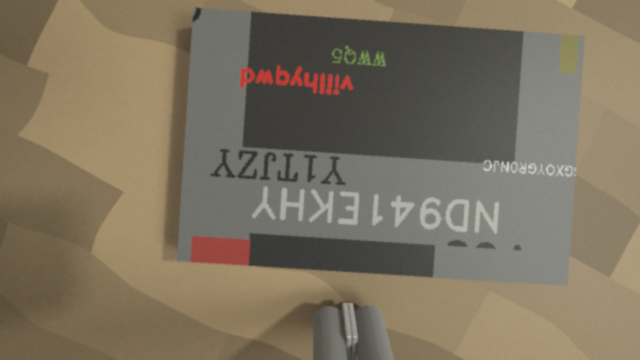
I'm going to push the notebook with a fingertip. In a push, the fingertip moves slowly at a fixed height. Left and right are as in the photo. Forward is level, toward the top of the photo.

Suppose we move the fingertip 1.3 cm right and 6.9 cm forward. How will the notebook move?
It slides along with almost no turn.
